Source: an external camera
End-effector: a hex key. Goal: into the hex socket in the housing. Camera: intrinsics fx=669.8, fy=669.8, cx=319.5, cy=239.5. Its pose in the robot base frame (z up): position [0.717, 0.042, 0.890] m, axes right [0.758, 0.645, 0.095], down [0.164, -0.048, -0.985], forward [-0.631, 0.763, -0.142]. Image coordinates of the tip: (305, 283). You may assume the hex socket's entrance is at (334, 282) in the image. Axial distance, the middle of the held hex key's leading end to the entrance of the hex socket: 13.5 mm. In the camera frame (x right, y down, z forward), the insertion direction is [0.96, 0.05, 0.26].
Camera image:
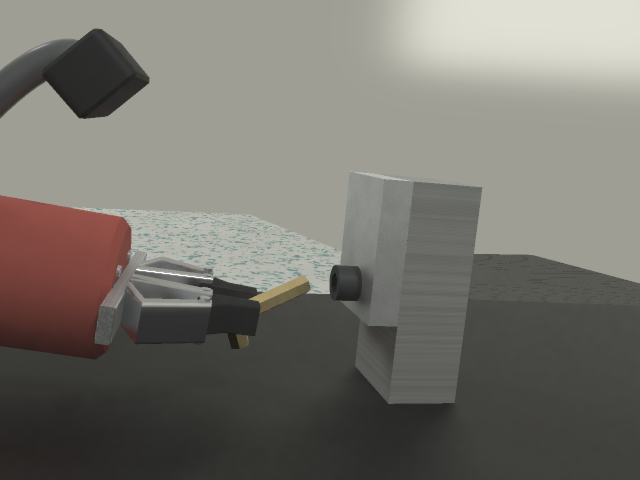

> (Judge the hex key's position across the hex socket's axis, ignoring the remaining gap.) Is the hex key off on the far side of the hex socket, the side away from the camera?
Yes

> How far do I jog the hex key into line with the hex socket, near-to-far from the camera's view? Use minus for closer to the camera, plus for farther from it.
-4.5 mm

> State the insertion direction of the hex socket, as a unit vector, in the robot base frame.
[0.57, 0.82, 0.00]

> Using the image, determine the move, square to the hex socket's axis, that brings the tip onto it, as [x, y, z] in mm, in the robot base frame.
[3.4, -2.4, 1.9]

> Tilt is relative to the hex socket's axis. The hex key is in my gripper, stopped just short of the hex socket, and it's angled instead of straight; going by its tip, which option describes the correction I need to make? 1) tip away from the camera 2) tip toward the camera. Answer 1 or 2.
2

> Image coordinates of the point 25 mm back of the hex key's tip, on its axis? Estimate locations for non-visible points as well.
(263, 302)

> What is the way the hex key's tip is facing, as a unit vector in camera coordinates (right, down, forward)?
[0.80, -0.33, 0.50]

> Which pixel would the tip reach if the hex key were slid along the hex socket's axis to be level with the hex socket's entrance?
(331, 284)

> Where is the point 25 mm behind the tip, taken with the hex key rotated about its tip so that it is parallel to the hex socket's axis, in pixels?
(256, 281)

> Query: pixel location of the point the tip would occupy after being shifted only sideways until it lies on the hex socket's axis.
(308, 281)
